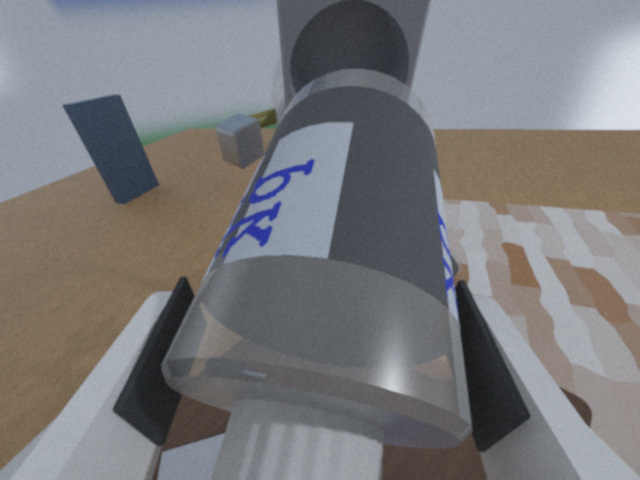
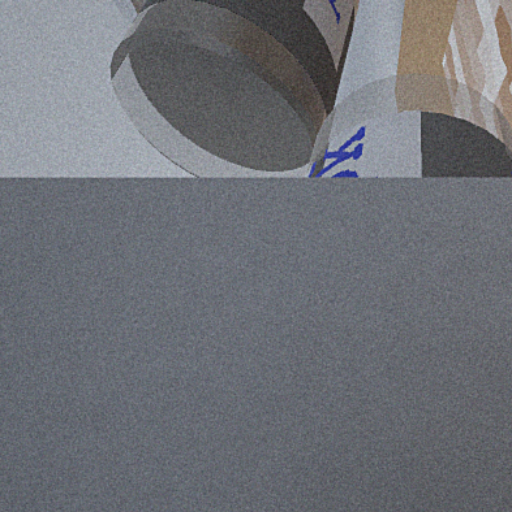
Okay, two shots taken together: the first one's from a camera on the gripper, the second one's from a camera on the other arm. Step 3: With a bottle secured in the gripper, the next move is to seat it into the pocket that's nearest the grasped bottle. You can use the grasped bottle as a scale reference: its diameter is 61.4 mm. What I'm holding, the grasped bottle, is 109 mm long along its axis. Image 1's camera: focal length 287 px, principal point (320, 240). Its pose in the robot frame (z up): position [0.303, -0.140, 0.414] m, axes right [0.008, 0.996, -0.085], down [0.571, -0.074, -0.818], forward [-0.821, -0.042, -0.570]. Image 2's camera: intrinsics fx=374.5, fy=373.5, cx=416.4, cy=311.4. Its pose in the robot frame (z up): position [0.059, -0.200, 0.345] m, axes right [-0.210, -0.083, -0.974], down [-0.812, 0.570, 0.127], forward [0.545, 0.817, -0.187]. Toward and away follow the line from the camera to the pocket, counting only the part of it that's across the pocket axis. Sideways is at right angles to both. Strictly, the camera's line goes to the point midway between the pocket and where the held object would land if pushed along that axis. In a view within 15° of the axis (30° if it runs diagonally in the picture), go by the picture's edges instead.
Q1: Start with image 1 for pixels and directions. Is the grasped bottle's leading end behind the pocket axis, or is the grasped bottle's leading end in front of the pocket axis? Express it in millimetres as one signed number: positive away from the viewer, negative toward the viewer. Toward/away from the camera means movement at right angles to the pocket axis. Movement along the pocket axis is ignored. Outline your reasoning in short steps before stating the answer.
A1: Image 1: leading end at (353, 147), pocket at (348, 76)
Image 2: leading end at (223, 135), pocket at (118, 311)
Let g be the gap along the axis, d the offset away from image 1's camera, and s the offset to the right in image 1
s ≈ -5.5 mm
In image 1 it looks 25.2 mm out along the axis: 0.32 g + 0.95 d + 0.04 s = 25.2
In image 2 it looks 63.0 mm out along the axis: 0.89 g + 0.2 d - 0.4 s = 63.0
Solving: g = 67.4 mm, d = 4.1 mm
Final answer: 4.1

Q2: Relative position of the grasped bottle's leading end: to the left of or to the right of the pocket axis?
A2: left

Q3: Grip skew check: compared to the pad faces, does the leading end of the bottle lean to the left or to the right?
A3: right

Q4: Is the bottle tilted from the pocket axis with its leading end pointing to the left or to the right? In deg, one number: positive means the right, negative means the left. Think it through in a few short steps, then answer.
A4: Leading end at (353, 147)
50 mm back along its center line: (337, 242)
If it were straight, that would be at (372, 234)
The difference has a component of 35.5 px to the left
At about 3.35 px/mm, that's 35.5 / 3.35 = 10.6 mm
Its tail end leans asin(10.6 / 50) = 12° that way, so its leading end points to the right
Final answer: 12

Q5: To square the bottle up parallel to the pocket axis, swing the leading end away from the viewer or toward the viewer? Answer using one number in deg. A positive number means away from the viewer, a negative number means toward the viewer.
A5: 1
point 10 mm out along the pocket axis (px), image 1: (350, 82)
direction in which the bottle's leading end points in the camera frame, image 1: [0.17, -0.77, 0.61]
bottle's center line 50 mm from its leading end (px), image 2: (261, 39)
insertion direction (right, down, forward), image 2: [0.00, 0.82, -0.57]
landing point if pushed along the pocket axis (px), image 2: (134, 301)
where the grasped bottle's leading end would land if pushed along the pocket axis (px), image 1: (341, 87)

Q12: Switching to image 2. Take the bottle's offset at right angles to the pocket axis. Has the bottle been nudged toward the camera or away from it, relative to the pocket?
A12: Toward it
